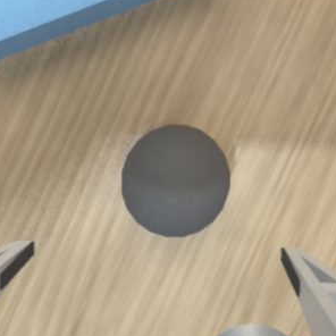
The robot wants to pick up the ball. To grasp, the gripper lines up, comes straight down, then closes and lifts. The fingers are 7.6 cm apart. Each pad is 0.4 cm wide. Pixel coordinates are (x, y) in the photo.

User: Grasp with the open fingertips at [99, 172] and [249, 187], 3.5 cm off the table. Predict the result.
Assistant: It's held firmly, and lifts cleanly.
